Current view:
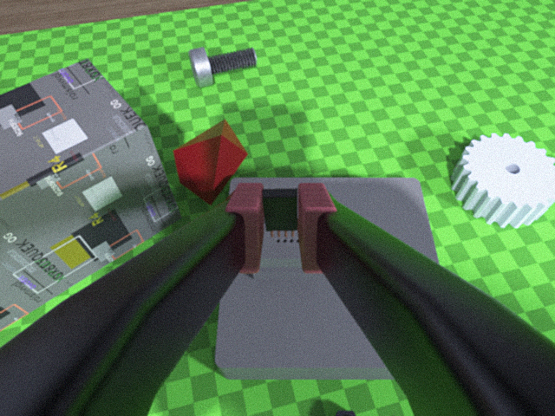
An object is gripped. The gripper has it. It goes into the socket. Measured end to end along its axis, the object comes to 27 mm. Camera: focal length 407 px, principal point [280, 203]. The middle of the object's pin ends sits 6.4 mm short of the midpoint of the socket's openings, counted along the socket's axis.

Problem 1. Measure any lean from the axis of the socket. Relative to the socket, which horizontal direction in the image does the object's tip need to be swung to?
Left
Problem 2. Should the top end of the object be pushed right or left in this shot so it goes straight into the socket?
Right.
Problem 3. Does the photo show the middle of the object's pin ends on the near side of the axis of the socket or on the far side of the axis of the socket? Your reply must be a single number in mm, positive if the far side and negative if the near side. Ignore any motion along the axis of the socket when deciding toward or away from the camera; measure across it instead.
-1.8
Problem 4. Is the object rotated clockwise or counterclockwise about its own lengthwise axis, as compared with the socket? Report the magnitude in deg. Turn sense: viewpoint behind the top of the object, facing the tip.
0.0°
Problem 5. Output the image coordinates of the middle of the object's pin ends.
[282, 236]
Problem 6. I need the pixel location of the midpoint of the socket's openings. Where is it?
[287, 240]
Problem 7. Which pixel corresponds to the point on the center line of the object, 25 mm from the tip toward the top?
[279, 196]
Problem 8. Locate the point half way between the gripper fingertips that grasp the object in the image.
[280, 209]
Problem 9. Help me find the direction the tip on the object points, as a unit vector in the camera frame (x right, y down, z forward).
[0.04, 0.57, 0.82]
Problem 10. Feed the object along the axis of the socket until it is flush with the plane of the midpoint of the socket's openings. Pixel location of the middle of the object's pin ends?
[282, 244]
